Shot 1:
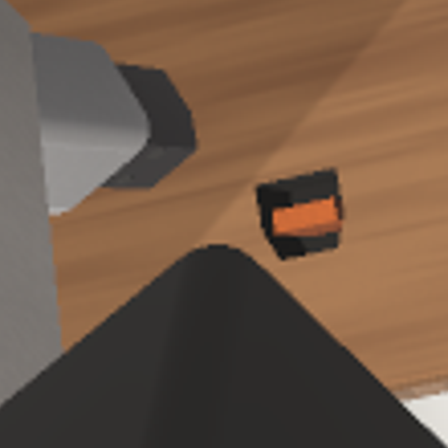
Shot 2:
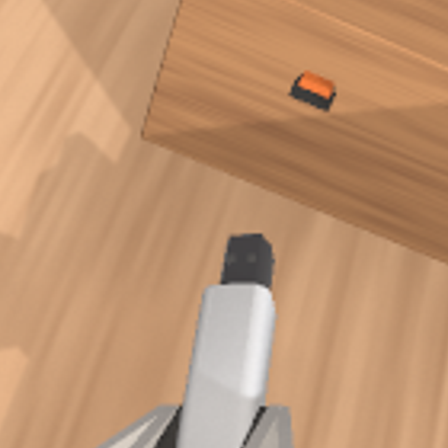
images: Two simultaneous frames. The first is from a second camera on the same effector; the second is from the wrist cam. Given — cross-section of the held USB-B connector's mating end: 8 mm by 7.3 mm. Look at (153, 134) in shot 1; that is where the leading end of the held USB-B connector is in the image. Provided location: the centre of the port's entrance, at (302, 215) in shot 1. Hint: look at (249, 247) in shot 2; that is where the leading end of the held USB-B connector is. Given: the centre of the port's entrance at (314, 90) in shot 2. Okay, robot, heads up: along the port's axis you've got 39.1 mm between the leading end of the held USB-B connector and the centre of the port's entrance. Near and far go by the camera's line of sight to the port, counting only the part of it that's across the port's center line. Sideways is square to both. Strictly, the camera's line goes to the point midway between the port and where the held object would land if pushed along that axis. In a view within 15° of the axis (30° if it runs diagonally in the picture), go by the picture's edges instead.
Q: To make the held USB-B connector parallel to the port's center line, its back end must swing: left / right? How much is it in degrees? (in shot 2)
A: 9° left
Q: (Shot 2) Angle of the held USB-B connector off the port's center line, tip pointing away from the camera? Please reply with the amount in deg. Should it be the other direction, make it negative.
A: -1
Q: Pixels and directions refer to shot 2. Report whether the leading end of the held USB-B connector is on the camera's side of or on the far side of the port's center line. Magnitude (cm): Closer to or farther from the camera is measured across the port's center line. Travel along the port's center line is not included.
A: 0.52 cm to the far side
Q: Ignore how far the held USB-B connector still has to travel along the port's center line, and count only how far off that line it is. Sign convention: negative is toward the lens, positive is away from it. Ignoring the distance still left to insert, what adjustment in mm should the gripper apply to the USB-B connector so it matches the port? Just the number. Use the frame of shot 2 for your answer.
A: -5.2
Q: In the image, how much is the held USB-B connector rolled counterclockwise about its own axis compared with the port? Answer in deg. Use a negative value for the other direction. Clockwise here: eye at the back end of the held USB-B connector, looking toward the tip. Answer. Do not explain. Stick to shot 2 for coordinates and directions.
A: 24
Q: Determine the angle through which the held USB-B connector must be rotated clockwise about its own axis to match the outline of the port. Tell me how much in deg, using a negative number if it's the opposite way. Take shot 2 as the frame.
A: 24
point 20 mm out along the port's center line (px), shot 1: (237, 206)
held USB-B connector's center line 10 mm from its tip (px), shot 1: (89, 128)
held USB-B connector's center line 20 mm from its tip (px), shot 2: (234, 340)
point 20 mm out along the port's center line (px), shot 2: (286, 156)
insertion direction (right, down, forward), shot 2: [0.14, -0.76, 0.63]
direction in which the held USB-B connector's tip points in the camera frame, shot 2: [0.00, -0.82, 0.57]
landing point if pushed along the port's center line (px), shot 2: (306, 108)
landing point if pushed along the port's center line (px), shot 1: (292, 163)
